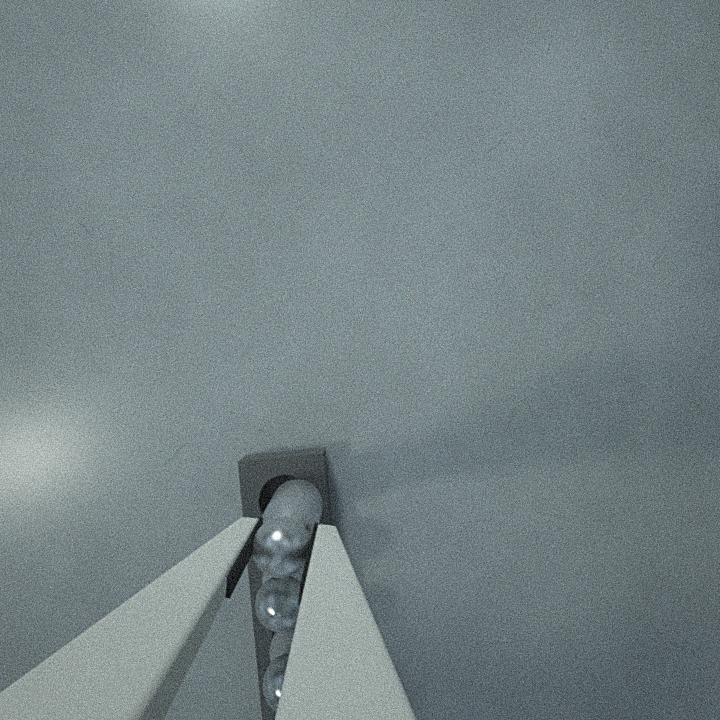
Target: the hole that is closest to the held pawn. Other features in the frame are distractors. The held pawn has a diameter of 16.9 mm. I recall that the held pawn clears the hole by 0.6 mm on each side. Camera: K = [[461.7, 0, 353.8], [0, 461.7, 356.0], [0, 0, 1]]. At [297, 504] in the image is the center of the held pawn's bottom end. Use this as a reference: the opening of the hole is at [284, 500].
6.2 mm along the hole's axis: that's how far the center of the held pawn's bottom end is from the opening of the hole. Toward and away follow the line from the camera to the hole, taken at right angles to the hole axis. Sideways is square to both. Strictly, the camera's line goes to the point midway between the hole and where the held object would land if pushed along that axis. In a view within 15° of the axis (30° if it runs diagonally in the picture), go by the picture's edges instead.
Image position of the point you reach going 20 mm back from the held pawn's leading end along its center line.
[288, 528]

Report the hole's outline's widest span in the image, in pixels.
52

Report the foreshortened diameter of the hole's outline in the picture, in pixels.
52

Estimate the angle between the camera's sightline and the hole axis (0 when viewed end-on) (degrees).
18

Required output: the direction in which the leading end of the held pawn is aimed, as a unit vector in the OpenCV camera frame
[0.01, -0.03, 1.00]

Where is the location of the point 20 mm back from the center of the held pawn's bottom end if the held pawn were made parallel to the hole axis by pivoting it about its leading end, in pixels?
[288, 525]

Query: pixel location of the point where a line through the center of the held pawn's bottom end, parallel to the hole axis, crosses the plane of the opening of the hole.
[299, 498]

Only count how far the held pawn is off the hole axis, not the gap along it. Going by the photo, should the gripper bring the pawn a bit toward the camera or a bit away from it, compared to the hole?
A bit away from the camera, 2.8 mm.

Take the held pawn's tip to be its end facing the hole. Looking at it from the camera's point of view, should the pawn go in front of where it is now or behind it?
behind

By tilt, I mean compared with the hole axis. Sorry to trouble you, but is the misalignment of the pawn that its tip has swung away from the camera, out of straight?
No
